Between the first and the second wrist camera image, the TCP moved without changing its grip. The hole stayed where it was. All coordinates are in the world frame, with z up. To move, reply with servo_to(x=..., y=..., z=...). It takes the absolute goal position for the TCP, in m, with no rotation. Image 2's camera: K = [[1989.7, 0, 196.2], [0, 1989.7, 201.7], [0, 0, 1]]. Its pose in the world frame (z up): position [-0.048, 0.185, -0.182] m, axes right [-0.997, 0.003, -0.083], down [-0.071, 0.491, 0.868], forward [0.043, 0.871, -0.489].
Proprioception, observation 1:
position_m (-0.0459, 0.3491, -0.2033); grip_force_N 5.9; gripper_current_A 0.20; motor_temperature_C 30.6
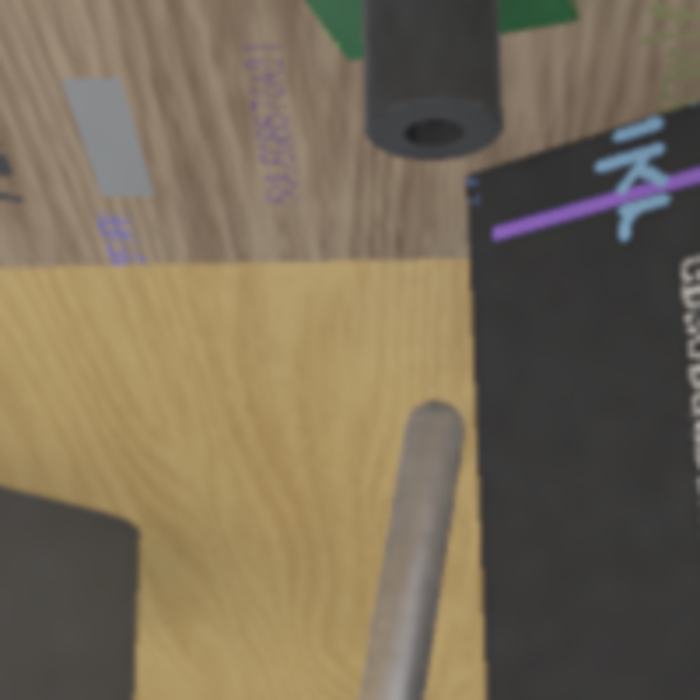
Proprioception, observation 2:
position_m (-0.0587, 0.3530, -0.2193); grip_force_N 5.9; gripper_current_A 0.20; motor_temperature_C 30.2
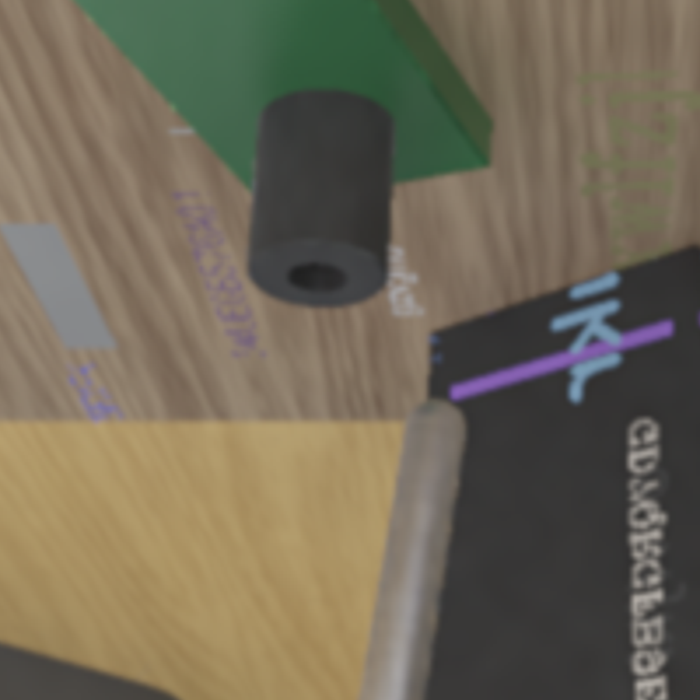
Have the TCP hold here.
servo_to(x=-0.0587, y=0.3530, z=-0.2193)
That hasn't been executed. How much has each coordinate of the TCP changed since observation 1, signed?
(-0.0128, 0.0039, -0.0160)
